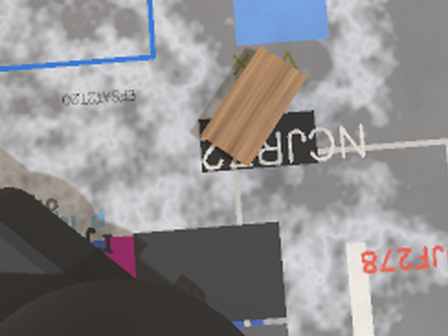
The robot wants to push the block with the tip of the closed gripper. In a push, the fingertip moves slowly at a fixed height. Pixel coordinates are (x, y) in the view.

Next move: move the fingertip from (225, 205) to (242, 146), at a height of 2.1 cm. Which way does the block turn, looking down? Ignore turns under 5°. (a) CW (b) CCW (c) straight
c
